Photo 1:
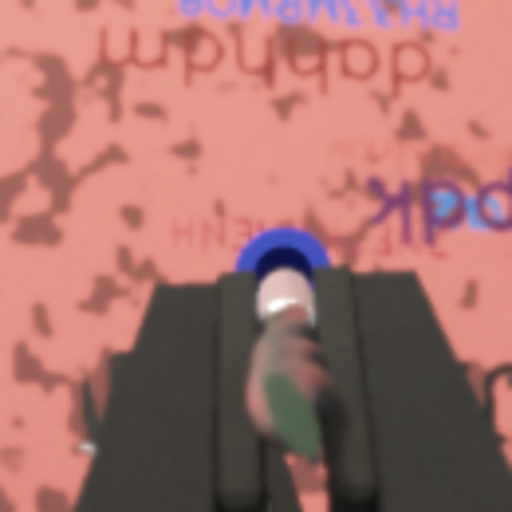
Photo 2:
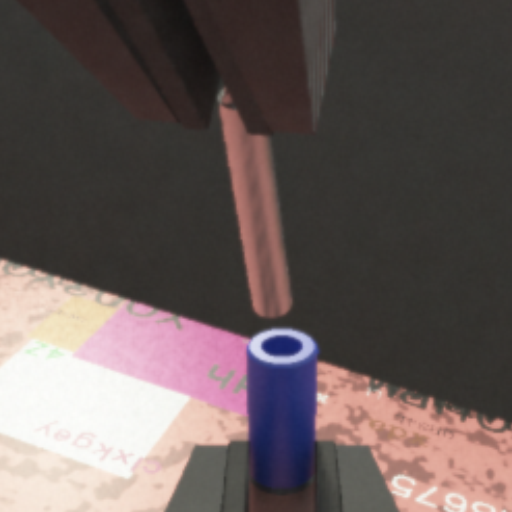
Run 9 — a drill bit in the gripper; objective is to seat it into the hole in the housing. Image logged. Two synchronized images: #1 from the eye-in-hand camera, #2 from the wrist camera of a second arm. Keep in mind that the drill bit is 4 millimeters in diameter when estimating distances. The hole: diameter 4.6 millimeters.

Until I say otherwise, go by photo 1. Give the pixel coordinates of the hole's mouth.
(283, 274)

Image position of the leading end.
(285, 297)

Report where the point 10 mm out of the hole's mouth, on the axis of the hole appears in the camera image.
(281, 236)

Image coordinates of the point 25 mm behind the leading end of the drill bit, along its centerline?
(287, 331)

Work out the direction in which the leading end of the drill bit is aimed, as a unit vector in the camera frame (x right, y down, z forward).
[-0.02, 0.14, 0.99]

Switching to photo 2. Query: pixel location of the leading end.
(273, 305)

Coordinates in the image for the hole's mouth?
(281, 345)

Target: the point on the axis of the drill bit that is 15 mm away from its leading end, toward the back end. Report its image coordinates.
(256, 197)

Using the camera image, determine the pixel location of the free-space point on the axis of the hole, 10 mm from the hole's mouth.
(281, 262)

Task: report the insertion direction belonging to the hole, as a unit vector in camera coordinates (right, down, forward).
[0.00, 0.90, 0.43]

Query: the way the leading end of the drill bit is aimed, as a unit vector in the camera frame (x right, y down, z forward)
[0.09, 0.71, 0.70]

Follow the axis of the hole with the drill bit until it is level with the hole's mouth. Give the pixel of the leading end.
(273, 363)

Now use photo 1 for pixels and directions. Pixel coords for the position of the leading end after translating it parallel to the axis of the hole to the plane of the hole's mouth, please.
(286, 321)

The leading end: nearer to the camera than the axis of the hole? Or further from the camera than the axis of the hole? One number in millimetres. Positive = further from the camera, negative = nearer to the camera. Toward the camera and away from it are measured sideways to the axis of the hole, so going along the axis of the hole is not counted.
-4

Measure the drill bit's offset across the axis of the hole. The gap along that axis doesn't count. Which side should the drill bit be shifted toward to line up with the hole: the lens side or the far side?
the far side

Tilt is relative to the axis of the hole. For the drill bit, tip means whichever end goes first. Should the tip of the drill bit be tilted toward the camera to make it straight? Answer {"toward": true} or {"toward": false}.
{"toward": true}

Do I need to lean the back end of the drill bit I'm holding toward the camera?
No.
